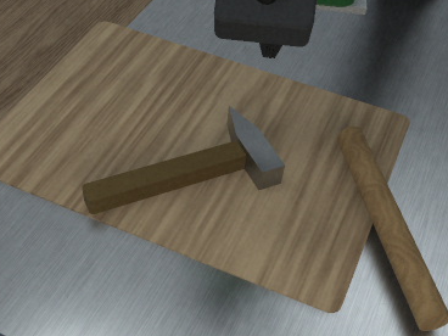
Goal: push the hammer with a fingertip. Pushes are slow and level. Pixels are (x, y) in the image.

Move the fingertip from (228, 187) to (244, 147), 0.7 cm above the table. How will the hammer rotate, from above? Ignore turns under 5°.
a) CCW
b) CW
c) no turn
b
